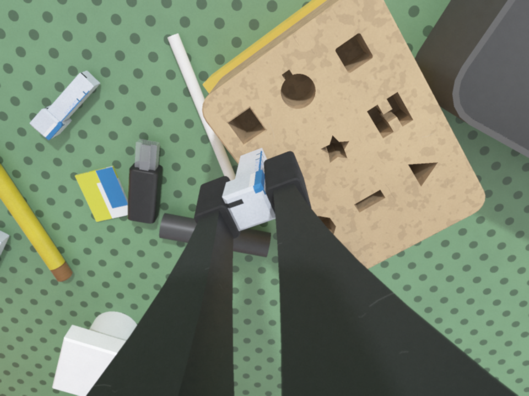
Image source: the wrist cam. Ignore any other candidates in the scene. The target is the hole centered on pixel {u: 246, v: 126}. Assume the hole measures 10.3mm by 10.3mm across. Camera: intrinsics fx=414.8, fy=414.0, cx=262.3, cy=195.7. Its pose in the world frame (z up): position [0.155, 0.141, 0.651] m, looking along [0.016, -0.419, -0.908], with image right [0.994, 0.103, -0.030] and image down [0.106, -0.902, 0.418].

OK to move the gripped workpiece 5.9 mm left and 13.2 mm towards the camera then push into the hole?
No. Twist the gripped workpiece 13° counterclockwise, as seen from its rear end. Then make that move, and push it straight in.

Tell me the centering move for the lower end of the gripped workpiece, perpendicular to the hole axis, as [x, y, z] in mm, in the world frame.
[-4.8, 13.6, 0.0]

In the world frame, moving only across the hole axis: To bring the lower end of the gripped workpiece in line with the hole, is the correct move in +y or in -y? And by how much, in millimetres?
+y, 13.6 mm

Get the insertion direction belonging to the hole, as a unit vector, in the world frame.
[0.00, 0.00, -1.00]

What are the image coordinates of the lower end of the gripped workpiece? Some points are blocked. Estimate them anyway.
(255,161)

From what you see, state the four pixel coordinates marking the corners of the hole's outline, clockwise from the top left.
(227,123), (249,107), (265,130), (243,144)

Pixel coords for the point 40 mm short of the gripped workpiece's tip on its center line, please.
(249,206)

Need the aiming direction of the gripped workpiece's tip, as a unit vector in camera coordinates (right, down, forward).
[0.03, -0.42, 0.91]

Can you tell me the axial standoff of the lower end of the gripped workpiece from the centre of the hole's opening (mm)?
0.1 mm

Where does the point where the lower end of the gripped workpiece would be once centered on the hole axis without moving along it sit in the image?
(246,126)

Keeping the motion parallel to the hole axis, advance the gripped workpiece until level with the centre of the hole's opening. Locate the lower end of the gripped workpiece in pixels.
(255,161)

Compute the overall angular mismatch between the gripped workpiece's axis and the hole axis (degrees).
0°
